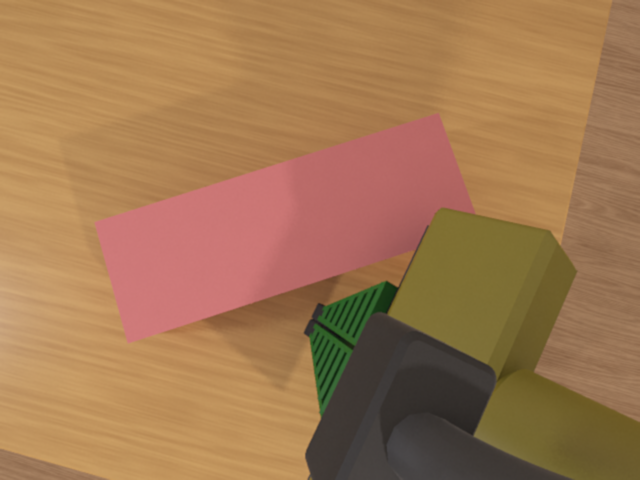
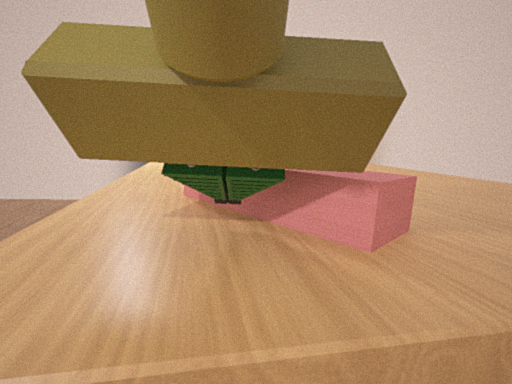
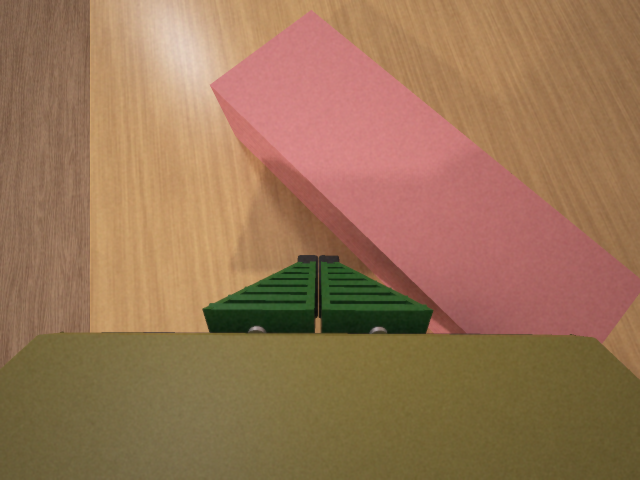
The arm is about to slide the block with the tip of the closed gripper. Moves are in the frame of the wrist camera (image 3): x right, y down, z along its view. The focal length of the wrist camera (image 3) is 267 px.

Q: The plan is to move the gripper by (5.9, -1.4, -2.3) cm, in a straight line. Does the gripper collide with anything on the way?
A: Yes.
